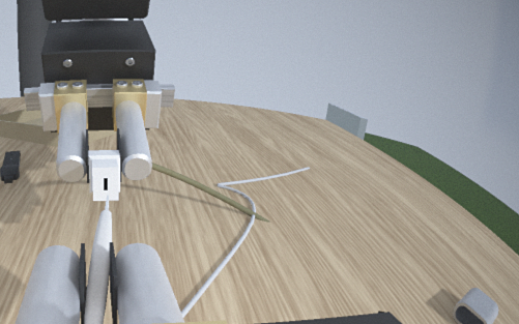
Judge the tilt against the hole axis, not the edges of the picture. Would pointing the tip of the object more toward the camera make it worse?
Yes
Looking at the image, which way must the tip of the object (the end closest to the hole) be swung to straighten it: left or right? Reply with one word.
left
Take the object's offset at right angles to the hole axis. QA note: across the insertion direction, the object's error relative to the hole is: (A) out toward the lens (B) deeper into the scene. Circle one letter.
B
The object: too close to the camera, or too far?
Too far
